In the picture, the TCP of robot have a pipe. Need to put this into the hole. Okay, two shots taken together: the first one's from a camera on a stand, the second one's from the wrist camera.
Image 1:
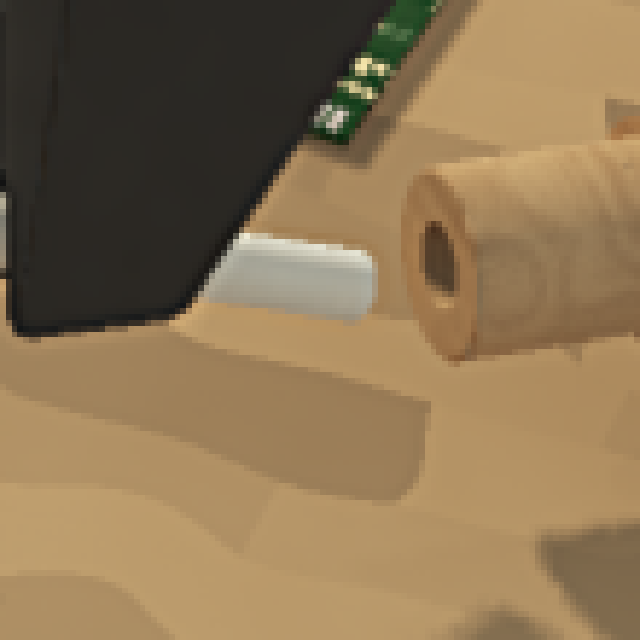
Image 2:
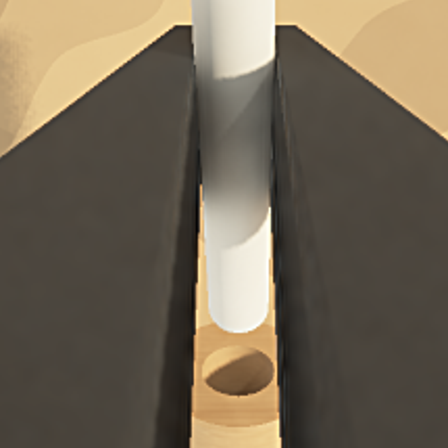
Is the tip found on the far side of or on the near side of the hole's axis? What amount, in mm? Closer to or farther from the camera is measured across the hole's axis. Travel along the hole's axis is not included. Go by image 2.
Far side, 1 mm
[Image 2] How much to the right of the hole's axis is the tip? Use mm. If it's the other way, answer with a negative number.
0
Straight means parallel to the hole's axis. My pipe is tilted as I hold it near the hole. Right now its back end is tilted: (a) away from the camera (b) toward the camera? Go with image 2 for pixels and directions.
b
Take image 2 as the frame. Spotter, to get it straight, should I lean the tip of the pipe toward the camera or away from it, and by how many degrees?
Toward the camera, 20°
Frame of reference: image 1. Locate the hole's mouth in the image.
(438, 265)
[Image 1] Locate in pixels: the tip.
(355, 287)
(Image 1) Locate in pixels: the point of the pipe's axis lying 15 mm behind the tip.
(227, 267)
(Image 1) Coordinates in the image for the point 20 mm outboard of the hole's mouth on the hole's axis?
(246, 293)
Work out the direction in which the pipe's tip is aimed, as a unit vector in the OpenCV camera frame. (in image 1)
[0.85, 0.09, 0.52]
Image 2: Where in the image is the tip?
(238, 306)
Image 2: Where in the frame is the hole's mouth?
(238, 370)
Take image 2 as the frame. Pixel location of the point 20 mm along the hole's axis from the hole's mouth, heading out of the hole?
(238, 229)
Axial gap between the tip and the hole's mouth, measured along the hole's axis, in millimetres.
9 mm
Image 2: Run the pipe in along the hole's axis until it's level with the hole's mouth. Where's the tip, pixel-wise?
(238, 362)
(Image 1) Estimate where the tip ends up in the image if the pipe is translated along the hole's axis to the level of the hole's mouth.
(436, 274)
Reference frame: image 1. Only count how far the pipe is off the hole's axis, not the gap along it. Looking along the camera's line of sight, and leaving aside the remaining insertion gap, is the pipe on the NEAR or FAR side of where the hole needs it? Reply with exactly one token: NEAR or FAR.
FAR
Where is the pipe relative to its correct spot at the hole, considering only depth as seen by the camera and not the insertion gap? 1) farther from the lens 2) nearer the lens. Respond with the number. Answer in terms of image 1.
1
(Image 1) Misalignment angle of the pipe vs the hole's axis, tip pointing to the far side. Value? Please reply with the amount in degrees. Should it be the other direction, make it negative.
+15
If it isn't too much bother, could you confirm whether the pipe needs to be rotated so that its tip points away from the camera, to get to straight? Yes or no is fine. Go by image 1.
No
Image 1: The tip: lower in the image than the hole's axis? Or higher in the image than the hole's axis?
Lower
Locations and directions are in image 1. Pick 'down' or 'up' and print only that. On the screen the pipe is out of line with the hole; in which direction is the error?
down
